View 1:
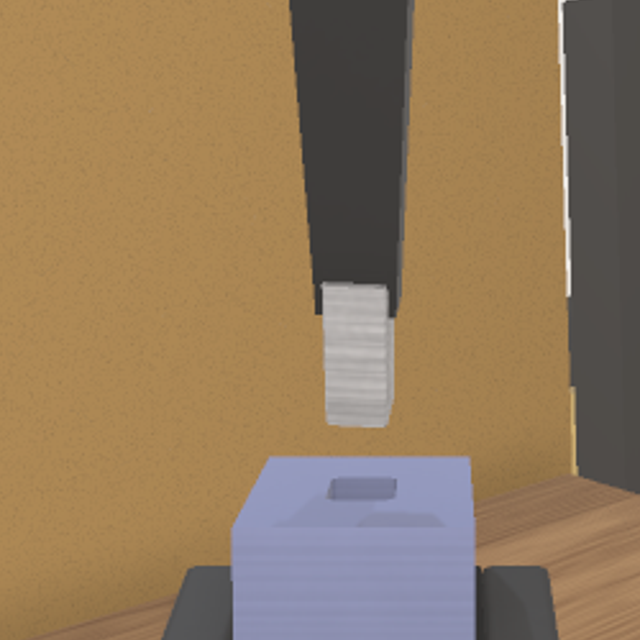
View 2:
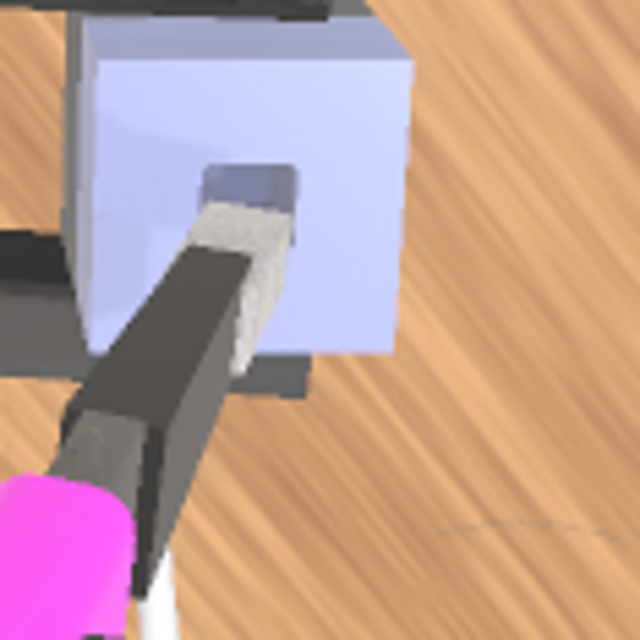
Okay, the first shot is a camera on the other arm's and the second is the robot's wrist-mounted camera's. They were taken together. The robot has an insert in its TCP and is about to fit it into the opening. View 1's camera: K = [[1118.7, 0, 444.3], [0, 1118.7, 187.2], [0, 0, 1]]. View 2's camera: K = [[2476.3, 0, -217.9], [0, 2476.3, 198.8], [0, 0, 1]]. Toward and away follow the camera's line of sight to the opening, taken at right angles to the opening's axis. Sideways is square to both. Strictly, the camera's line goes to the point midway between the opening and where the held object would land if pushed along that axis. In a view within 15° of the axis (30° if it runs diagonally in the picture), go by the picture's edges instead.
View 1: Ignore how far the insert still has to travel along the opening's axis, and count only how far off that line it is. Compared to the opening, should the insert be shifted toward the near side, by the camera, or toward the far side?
Toward the far side, 1 mm.
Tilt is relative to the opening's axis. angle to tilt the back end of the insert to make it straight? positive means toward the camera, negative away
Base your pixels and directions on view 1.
-18°
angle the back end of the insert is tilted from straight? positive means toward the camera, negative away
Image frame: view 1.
+18°
